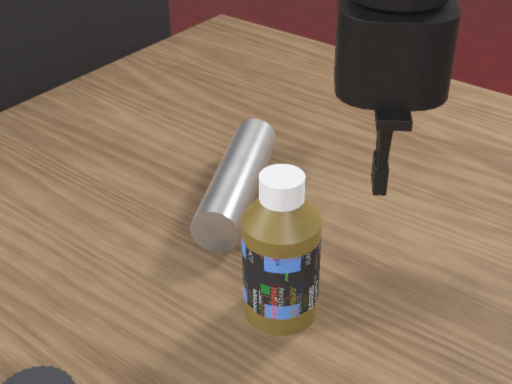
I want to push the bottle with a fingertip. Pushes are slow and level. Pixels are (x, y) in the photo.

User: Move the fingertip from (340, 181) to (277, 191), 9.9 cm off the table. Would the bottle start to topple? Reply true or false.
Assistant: true

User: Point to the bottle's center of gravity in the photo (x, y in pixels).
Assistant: (281, 256)
